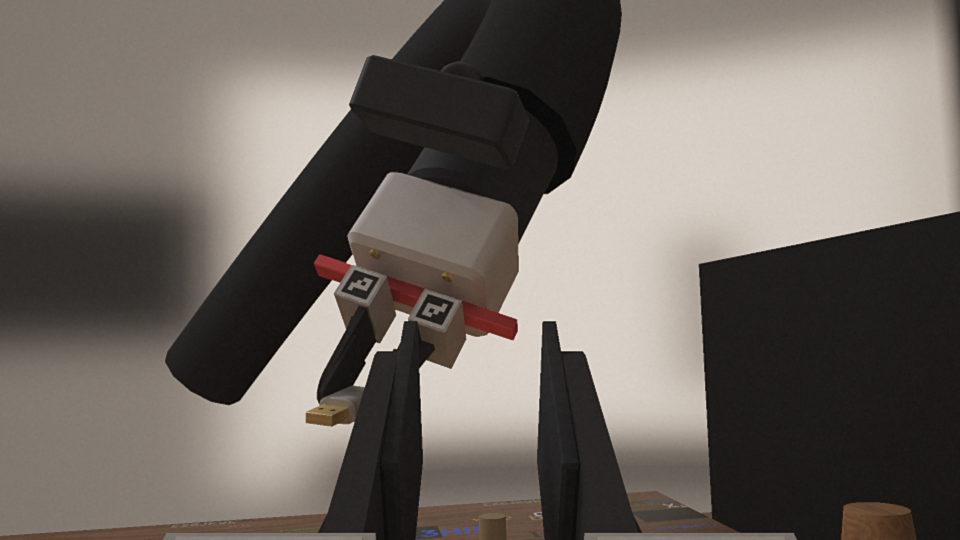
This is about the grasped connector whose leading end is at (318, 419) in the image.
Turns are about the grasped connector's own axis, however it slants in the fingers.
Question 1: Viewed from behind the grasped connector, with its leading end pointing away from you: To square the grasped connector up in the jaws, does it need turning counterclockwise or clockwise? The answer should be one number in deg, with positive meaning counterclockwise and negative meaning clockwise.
15

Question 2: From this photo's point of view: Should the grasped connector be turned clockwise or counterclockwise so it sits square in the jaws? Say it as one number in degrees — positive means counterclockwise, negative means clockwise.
-15

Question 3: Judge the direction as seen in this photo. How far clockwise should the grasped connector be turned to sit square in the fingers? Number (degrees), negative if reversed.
15

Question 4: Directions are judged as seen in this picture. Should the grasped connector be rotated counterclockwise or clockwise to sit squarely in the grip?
clockwise
